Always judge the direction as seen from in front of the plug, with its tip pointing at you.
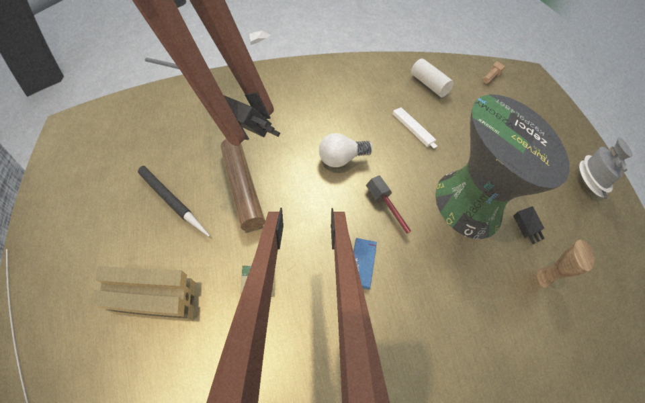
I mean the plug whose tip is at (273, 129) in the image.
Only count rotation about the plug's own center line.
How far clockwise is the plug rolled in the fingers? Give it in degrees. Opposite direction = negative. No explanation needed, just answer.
-30
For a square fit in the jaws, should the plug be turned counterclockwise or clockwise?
clockwise
